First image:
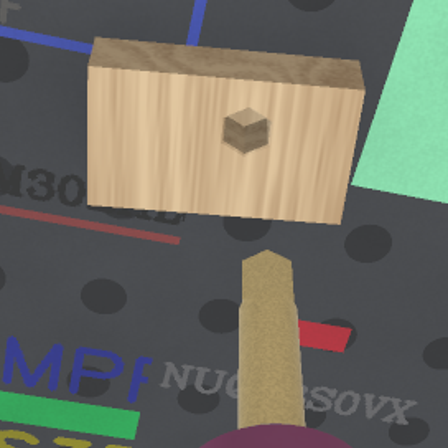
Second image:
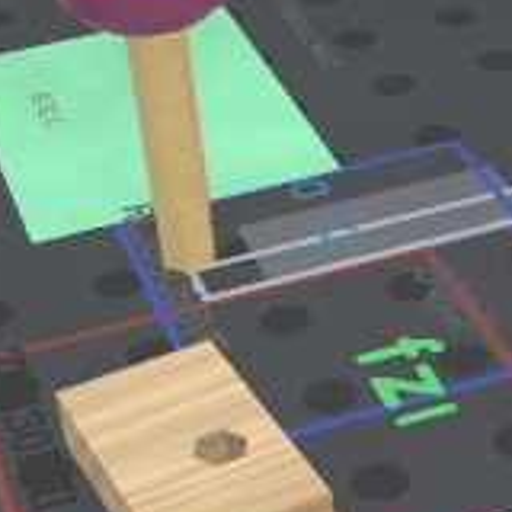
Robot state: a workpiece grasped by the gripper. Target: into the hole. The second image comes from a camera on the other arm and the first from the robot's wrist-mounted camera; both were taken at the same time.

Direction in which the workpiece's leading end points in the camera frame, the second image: [0.06, 0.76, 0.65]
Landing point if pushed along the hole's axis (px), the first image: (262, 140)
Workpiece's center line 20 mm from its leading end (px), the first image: (269, 362)
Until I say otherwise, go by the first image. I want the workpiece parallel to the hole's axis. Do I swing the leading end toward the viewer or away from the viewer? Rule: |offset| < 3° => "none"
none
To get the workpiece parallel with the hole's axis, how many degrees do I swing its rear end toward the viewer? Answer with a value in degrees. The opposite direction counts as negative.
0.0
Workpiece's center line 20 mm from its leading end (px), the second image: (171, 138)
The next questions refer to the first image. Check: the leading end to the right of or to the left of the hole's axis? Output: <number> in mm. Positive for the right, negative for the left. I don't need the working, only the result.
+3
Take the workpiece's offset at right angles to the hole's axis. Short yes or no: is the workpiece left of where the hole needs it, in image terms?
No
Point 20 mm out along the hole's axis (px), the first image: (247, 195)
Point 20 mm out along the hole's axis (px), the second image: (205, 345)
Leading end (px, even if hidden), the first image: (266, 270)
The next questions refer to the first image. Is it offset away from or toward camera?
Away
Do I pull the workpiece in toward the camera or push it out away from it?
Pull it in toward the camera, 2 mm.
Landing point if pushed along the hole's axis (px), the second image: (220, 458)
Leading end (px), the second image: (190, 260)
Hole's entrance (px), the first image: (246, 132)
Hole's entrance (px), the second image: (220, 446)
